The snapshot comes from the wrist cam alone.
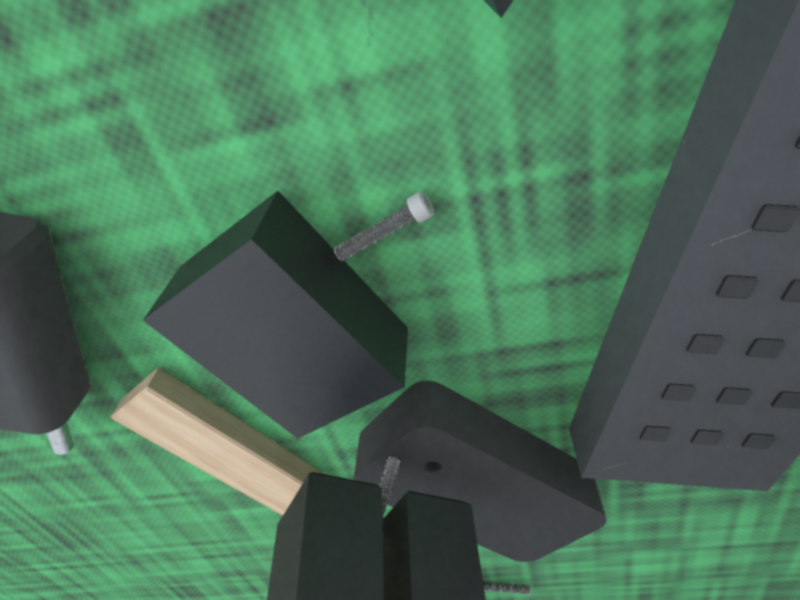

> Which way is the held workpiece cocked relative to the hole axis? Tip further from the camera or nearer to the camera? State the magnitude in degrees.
further, 8°
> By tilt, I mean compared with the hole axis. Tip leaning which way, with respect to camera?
Away from the camera.
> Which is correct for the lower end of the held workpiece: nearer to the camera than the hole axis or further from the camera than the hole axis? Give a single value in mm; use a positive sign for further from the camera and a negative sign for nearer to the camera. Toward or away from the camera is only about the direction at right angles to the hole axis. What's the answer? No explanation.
-3
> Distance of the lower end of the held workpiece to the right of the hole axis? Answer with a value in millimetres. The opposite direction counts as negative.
-9
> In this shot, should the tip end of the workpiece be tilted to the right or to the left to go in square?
It should be tilted to the left.
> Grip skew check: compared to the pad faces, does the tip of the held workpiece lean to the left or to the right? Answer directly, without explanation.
right
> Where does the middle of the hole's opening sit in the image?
(432, 467)
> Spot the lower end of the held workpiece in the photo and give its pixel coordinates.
(393, 461)
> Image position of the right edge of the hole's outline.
(441, 467)
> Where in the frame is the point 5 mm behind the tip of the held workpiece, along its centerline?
(388, 479)
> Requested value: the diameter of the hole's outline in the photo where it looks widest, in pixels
17 px
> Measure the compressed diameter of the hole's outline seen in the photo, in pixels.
10 px
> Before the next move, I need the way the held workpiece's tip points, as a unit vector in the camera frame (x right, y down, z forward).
[0.24, -0.48, 0.85]
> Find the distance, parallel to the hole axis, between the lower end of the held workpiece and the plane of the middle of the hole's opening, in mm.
1 mm
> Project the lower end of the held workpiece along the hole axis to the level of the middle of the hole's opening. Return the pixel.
(394, 458)
